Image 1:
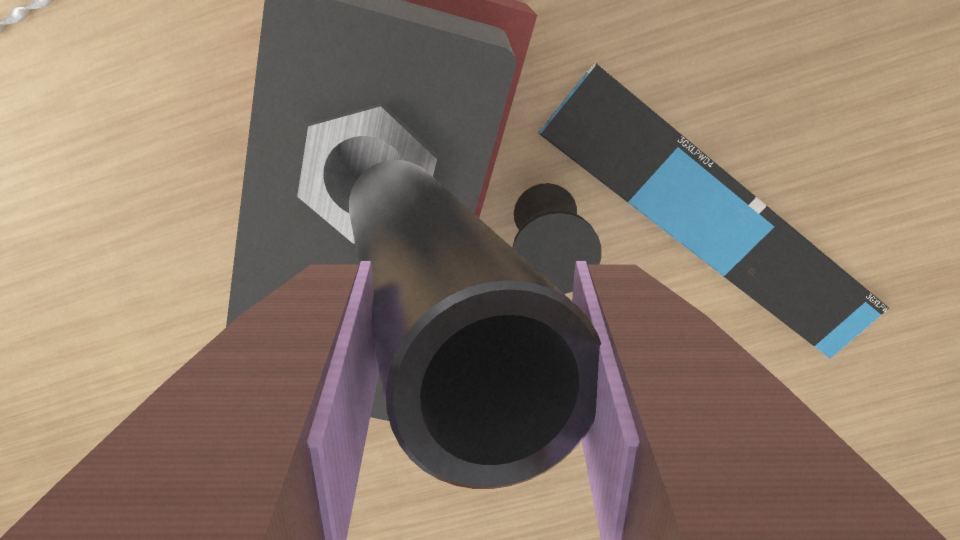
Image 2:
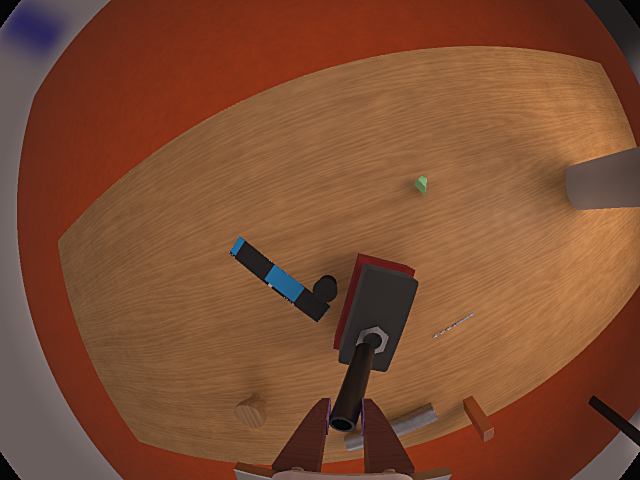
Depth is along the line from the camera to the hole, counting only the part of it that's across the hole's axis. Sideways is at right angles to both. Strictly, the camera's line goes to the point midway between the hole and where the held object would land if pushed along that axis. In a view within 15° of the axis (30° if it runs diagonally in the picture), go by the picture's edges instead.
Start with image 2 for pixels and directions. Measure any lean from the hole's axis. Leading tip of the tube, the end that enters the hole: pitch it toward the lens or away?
Away

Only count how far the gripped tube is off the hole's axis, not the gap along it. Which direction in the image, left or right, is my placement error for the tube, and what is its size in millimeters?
Left, 8.0 mm

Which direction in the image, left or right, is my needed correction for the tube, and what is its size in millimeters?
Right, 8.0 mm

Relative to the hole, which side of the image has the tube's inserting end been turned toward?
Right

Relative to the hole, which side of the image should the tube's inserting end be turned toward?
Left

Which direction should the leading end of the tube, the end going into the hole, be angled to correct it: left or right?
left
